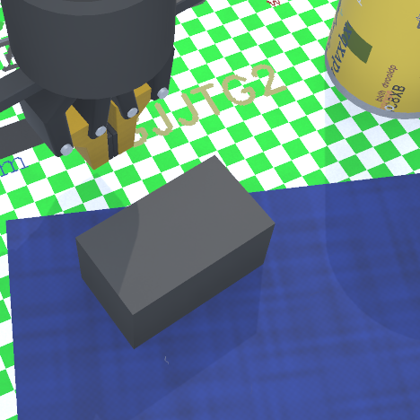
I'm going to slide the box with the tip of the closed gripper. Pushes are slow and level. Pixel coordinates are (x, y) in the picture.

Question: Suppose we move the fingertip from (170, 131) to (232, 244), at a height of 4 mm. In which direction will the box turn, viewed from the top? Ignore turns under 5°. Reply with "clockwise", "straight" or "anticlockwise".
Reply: clockwise
